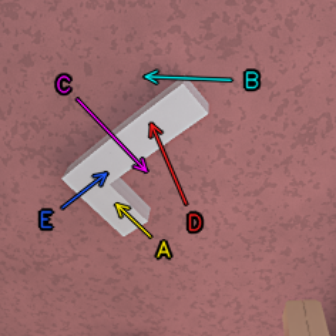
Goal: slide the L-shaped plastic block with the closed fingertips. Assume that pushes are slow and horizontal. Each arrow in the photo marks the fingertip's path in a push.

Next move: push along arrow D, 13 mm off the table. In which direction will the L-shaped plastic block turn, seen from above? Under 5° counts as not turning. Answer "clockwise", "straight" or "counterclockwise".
counterclockwise

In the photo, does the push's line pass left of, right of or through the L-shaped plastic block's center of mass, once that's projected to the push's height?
Right of it

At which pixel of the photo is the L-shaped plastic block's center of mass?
(127, 159)

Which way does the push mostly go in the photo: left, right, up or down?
up
